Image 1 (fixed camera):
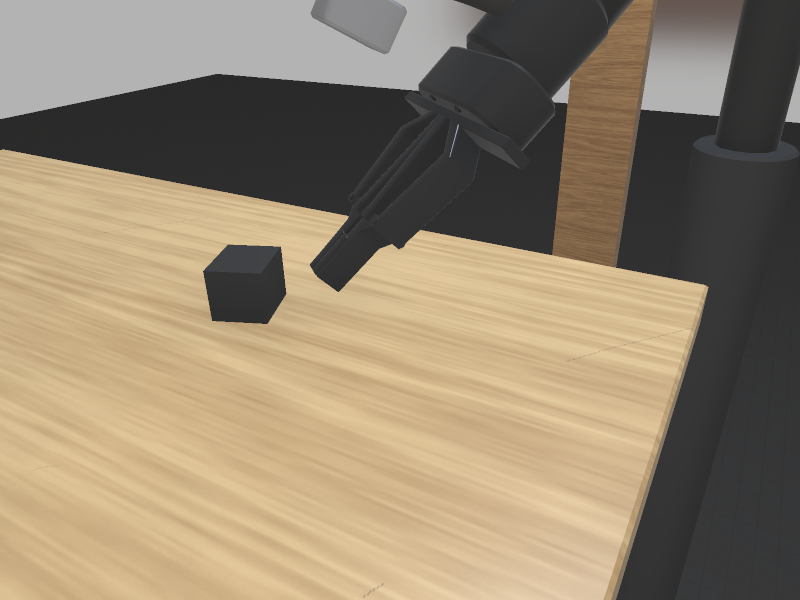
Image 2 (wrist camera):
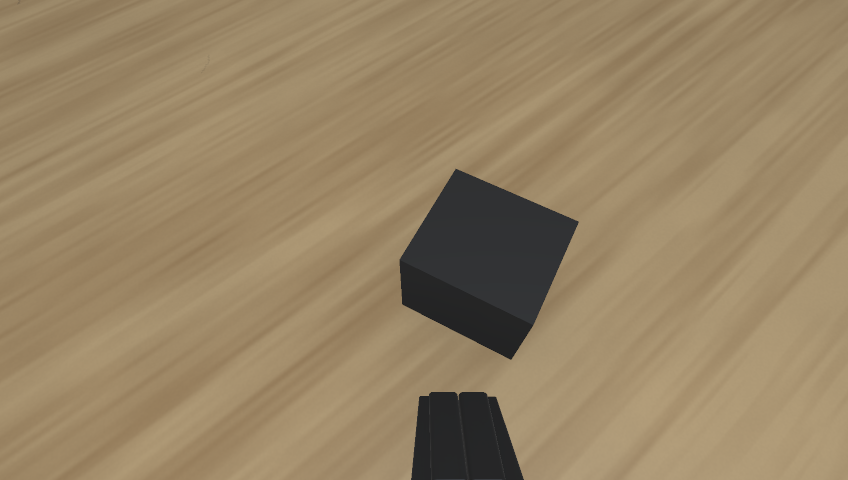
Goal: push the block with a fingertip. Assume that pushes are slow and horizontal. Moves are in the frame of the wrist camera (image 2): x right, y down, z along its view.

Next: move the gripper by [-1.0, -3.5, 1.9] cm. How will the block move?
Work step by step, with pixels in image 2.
The push goes from [456, 425] to [417, 279].
In image 2, it goes mostly up.
The center of mass is at [484, 266].
The push's line passes left of the center of mass.
Pushing up, left of the center of mass, turns it clockwise.
Answer: It slides, and turns clockwise by about 30° (seen from above).

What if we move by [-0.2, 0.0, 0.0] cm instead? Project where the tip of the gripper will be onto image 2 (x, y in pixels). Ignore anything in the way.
[446, 425]
